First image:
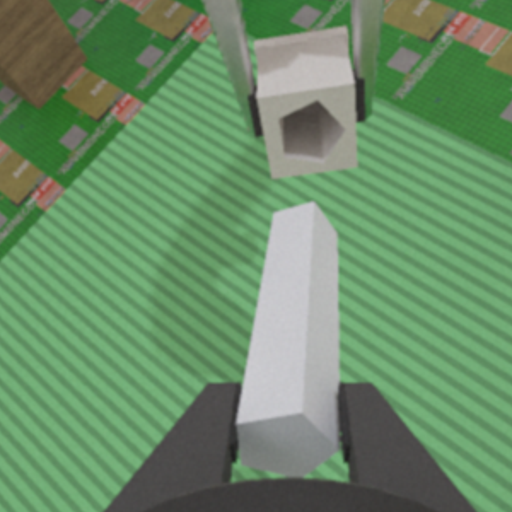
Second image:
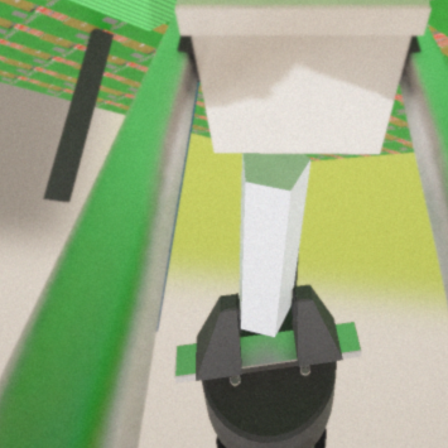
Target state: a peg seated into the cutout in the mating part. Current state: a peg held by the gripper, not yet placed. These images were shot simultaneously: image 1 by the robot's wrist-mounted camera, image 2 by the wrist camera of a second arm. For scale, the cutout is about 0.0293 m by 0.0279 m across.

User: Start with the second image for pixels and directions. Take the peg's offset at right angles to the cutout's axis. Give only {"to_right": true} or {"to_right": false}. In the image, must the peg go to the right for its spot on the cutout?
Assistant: {"to_right": true}
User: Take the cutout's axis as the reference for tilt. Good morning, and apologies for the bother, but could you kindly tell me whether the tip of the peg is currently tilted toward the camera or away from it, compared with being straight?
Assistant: Away
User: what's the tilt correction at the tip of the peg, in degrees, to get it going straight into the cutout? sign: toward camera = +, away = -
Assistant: +11.4°
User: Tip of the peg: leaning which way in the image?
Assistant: Right
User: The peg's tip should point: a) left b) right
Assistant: a
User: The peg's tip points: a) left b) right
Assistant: b
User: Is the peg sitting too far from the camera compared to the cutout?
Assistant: Yes
